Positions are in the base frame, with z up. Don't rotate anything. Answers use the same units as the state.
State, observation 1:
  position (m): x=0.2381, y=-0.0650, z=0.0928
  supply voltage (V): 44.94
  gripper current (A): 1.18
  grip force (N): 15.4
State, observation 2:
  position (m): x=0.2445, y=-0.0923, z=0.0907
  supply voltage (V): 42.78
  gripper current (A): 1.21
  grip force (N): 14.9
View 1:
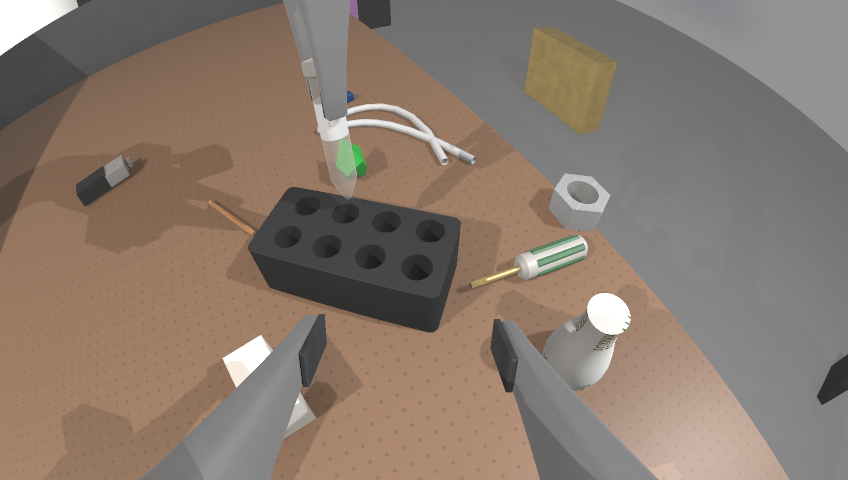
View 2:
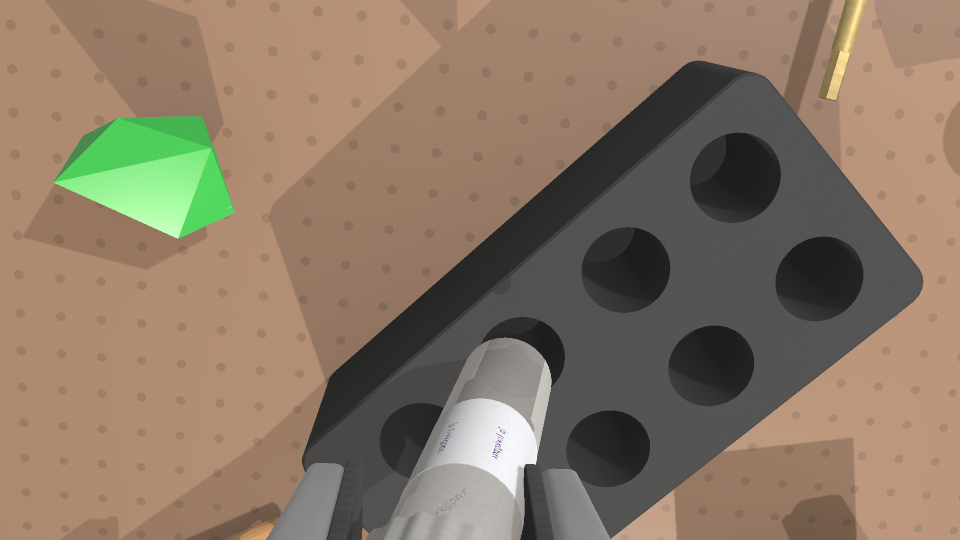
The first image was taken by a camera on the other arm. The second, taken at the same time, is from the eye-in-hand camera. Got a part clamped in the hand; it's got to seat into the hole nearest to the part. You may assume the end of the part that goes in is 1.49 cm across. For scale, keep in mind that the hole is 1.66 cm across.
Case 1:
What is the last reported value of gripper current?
1.21 A

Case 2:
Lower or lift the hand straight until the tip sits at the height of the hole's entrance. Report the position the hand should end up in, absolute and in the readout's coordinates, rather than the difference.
x=0.2445, y=-0.0923, z=0.0815

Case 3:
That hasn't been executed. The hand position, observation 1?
x=0.2381, y=-0.0650, z=0.0928
